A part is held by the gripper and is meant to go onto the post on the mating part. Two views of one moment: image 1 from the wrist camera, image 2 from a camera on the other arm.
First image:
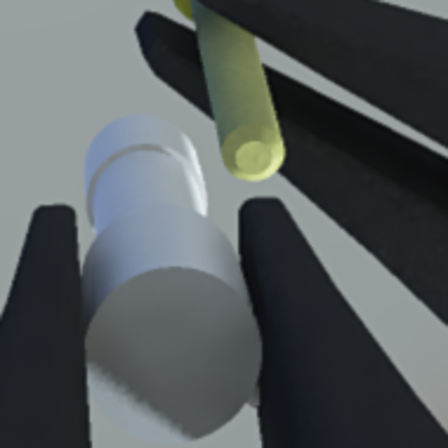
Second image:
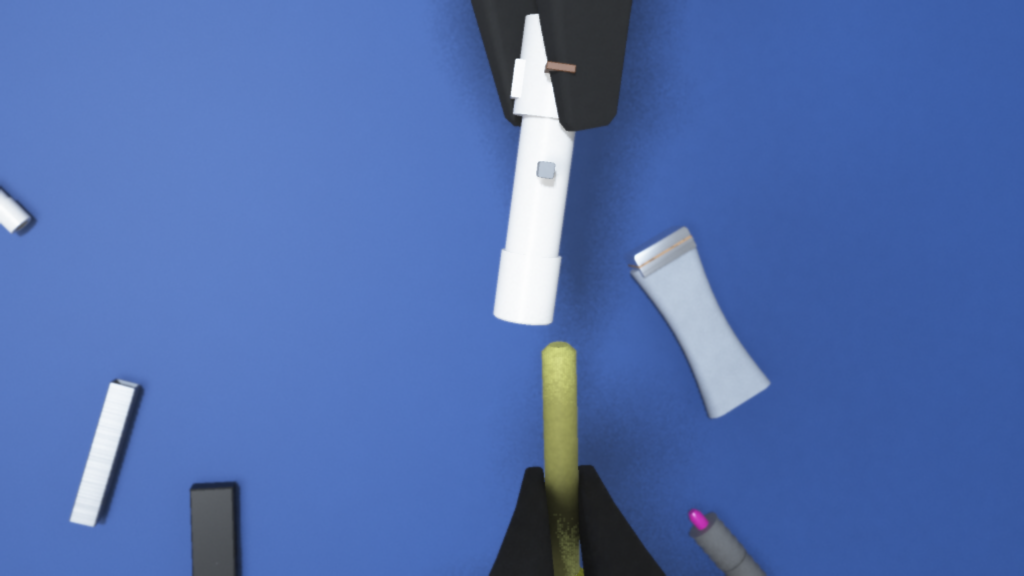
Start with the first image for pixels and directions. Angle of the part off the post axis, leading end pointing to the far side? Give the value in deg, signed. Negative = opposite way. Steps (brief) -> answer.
Leading end at (140, 169)
30 mm back along its center line: (159, 279)
If it were straight, that would be at (164, 361)
The difference has a component of 77.7 px to the near side
At about 13.03 px/mm, that's 77.7 / 13.03 = 6.0 mm
Its back end leans asin(6.0 / 30) = 12° that way, so its leading end points to the far side
Answer: 12
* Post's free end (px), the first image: (254, 158)
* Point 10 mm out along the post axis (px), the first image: (267, 214)
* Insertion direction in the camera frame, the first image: [0.01, -0.27, 0.96]
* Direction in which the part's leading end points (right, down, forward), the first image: [0.02, -0.07, 1.00]
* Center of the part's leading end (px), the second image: (522, 319)
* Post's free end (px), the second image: (558, 344)
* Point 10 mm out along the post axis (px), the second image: (557, 279)
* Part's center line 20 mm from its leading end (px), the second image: (539, 191)
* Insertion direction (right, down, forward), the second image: [0.03, 0.97, 0.24]
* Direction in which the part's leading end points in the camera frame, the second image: [-0.13, 0.98, 0.12]
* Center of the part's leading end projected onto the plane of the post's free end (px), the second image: (523, 330)
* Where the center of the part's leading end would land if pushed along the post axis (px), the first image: (139, 159)
